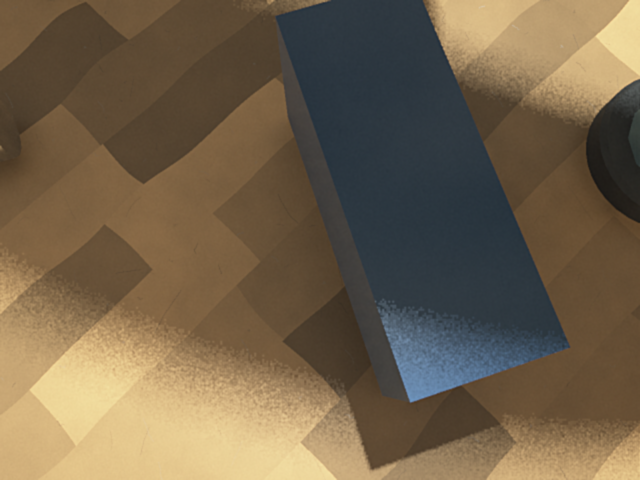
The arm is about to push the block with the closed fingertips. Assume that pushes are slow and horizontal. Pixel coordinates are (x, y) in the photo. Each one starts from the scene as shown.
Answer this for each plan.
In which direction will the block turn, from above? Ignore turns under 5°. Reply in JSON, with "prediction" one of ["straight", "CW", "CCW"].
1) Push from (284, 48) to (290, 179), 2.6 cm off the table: {"prediction": "CCW"}
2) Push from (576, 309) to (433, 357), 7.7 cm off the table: {"prediction": "CW"}
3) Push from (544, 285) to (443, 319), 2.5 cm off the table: {"prediction": "CW"}
